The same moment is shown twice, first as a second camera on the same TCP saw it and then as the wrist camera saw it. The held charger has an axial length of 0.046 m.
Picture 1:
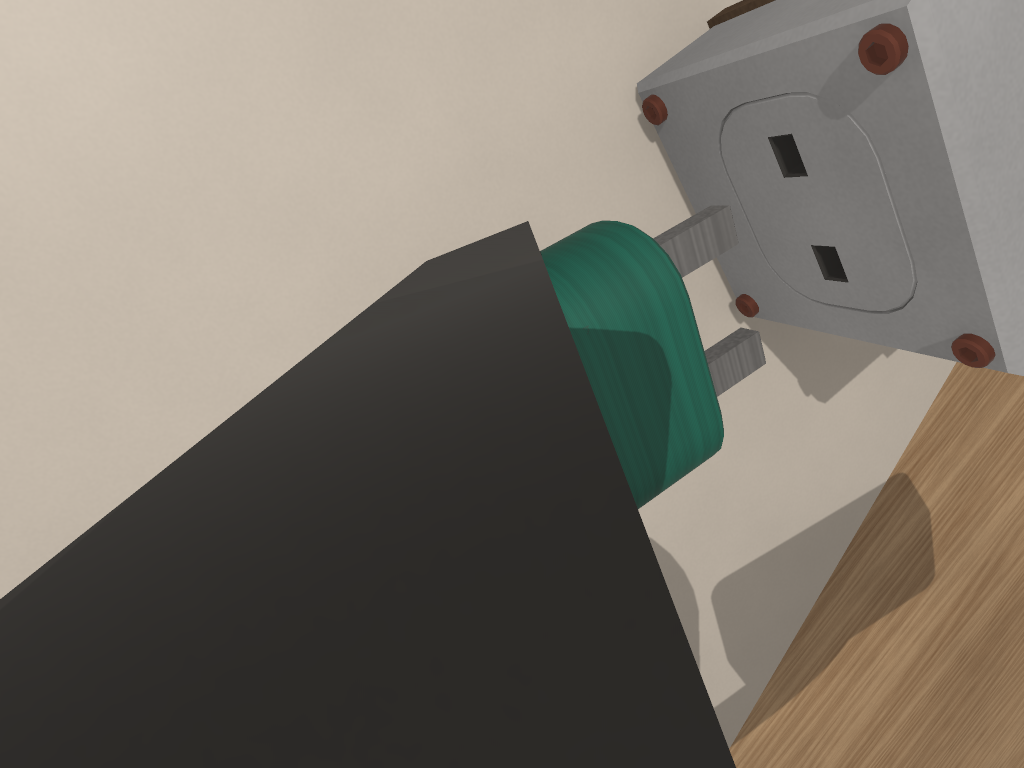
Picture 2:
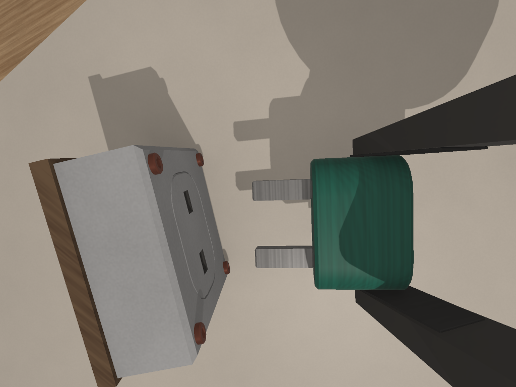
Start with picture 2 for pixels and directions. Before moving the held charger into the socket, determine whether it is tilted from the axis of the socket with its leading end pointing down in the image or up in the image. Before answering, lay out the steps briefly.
Leading end at [254, 224]
30 mm back along its center line: [348, 222]
If it were straight, that would be at [344, 204]
The difference has a component of 17.7 px down in the image
At about 3.15 px/mm, that's 17.7 / 3.15 = 5.6 mm
Its back end leans asin(5.6 / 30) = 11° that way, so its leading end points up in the image
Answer: up
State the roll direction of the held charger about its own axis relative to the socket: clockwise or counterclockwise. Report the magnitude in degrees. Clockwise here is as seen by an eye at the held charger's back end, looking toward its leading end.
clockwise, 3°
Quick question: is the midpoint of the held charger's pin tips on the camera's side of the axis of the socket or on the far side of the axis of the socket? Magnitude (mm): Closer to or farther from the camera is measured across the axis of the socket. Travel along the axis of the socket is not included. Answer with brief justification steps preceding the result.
Picture 2: leading end at [254, 224], socket at [196, 232]
Picture 1: leading end at [741, 286], socket at [809, 212]
Let g be the gap along the axis, d the offset away from picture 2's camera, and s the offset downward in picture 2
s ≈ 1.5 mm
In picture 2 it looks 18.9 mm out along the axis: 0.96 g + 0.28 d = 18.9
In picture 1 it looks 2.4 mm across the axis (down is positive): -0.65 d - 0.76 s = 2.4
Solving: g = 21.3 mm, d = -5.4 mm
Answer: camera's side, 5.4 mm
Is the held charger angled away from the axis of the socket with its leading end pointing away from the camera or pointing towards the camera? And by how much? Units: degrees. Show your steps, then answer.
If it were straight, the held charger would be seen about 84° from end-on
It's seen about 81° from end-on
Its back end leans 84 - 81 = 3° towards the camera, so its leading end points away from the camera
Answer: away, 3°
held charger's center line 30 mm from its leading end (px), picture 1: [597, 376]
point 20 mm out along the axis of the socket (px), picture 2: [251, 220]
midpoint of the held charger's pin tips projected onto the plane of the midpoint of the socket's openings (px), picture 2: [192, 237]
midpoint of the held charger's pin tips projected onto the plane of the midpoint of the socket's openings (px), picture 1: [834, 210]
